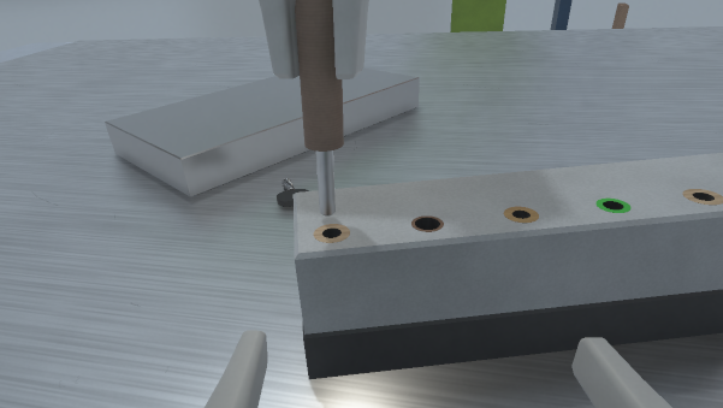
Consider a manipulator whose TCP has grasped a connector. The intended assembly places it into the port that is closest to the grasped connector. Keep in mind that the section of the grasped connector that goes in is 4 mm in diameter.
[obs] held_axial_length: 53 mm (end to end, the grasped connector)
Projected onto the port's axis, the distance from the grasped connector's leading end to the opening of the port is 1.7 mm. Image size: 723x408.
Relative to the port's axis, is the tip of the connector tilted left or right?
Left

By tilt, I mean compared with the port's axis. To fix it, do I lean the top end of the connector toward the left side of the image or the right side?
Left side

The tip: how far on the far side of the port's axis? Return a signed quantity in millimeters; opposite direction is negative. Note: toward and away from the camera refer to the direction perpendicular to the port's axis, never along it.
7

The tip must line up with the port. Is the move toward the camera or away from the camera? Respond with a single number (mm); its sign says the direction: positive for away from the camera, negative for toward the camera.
-7
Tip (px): [327, 213]
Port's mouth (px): [331, 233]
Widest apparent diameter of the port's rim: 19 px
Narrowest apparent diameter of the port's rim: 10 px
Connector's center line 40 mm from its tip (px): [319, 39]
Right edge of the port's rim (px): [341, 232]
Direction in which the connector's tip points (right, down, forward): [0.02, 0.82, 0.57]
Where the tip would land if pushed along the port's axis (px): [328, 219]
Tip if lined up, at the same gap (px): [331, 227]
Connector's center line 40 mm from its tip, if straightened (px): [312, 38]
